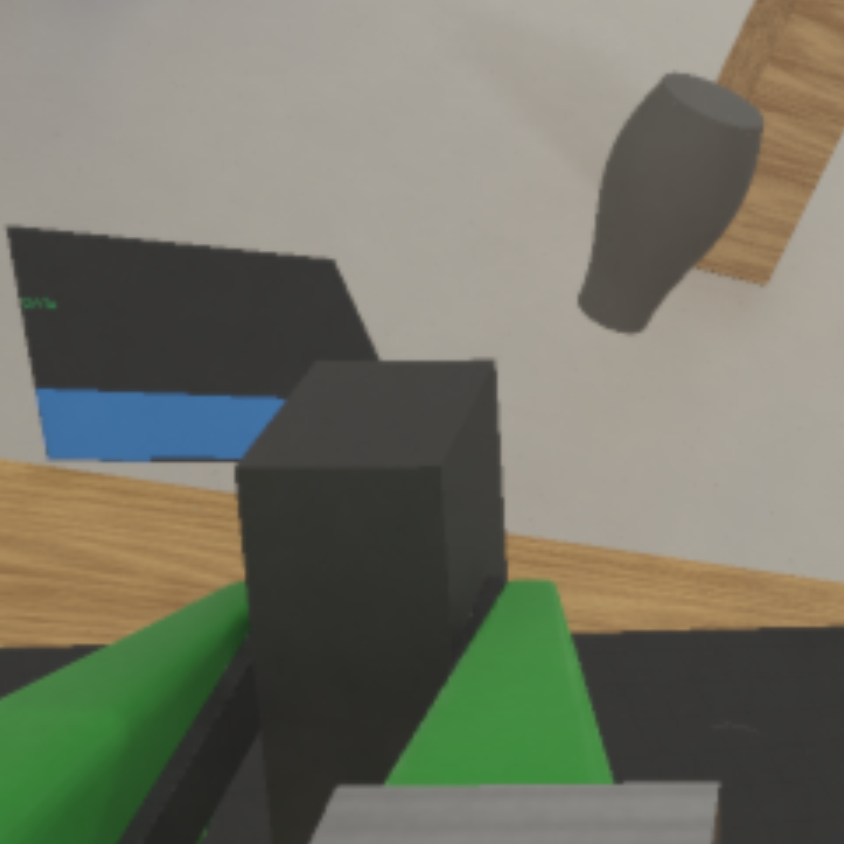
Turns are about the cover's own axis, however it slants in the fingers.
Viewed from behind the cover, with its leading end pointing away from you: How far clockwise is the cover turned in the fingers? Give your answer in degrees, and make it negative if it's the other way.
0.0
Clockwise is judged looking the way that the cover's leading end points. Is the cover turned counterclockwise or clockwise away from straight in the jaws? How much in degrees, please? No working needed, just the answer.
0.0 deg
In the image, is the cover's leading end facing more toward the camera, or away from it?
away
